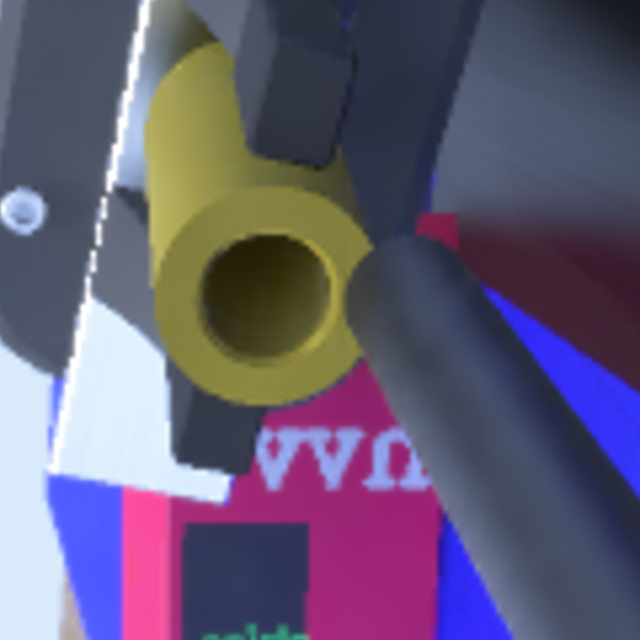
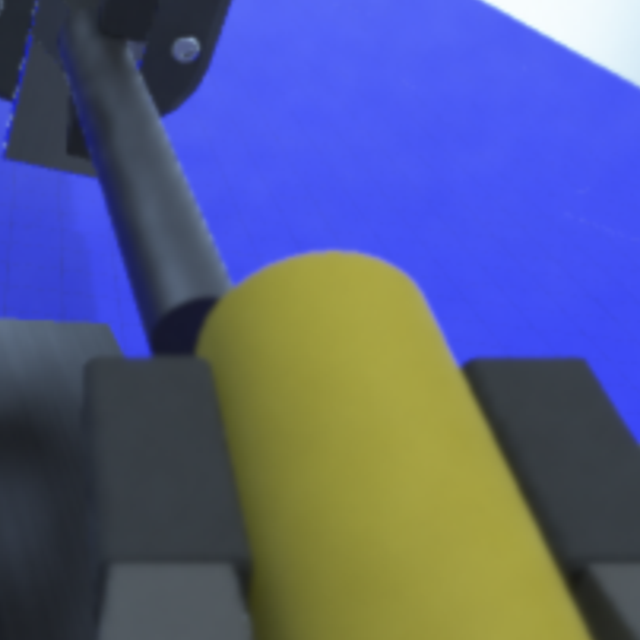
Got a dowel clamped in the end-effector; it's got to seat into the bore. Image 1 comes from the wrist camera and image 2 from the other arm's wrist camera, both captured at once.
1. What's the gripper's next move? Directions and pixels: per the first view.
Swing the dowel's back end 5 degrees left and 3 degrees to the far side, pivoting on its tip. Shift the dowel 10.4 mm left and 1.8 mm to the far side. Then guide it straight in.
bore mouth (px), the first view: [267, 299]
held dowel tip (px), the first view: [407, 298]
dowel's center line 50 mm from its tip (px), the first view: [596, 597]
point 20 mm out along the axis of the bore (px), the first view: [287, 404]
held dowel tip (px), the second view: [200, 340]
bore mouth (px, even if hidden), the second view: [312, 349]
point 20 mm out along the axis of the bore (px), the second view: [269, 218]
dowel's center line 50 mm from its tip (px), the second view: [119, 120]
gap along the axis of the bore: 12.0 mm
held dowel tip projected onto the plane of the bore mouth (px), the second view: [218, 425]
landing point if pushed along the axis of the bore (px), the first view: [387, 241]
